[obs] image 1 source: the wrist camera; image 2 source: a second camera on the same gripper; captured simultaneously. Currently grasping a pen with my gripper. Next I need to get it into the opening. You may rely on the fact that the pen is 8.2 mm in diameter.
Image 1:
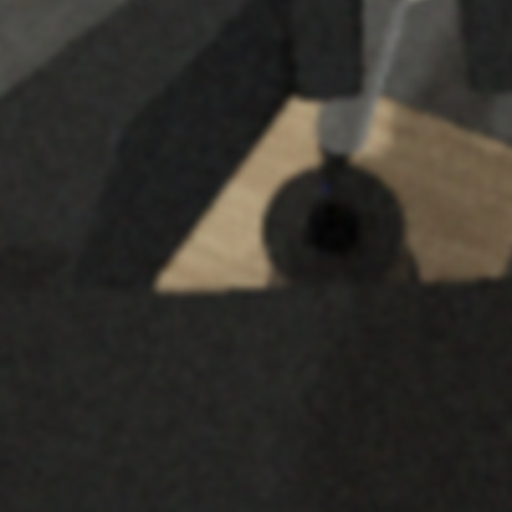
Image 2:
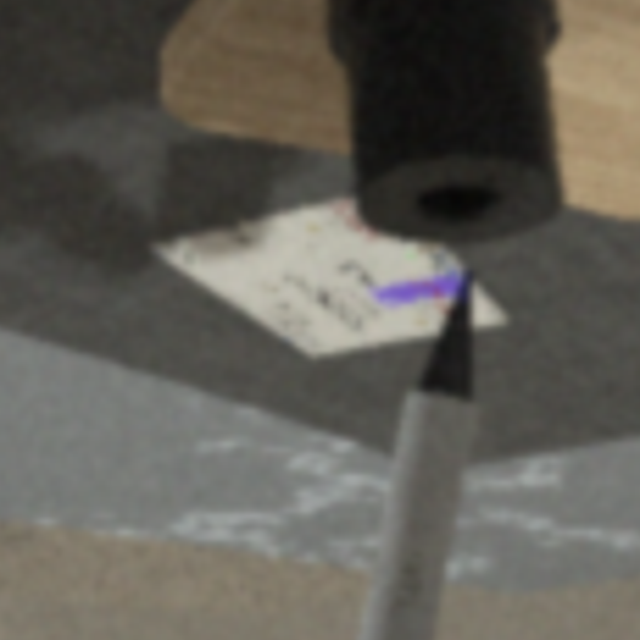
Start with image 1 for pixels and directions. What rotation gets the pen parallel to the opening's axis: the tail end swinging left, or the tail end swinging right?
left

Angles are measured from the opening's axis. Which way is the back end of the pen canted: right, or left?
It's canted right.

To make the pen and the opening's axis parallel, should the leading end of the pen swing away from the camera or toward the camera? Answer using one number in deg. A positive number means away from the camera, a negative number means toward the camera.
4

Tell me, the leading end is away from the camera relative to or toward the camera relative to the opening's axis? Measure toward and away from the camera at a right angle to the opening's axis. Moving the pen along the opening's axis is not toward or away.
away

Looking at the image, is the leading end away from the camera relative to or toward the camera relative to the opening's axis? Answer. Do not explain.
away
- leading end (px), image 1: (324, 193)
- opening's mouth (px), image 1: (332, 225)
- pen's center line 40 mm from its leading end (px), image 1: (369, 26)
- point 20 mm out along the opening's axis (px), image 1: (321, 166)
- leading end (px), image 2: (468, 269)
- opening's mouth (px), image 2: (459, 204)
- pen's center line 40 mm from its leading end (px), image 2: (402, 606)
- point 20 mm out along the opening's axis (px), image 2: (471, 363)
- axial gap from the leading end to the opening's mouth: 8 mm
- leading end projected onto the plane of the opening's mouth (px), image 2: (463, 211)
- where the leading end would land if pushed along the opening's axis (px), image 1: (328, 215)
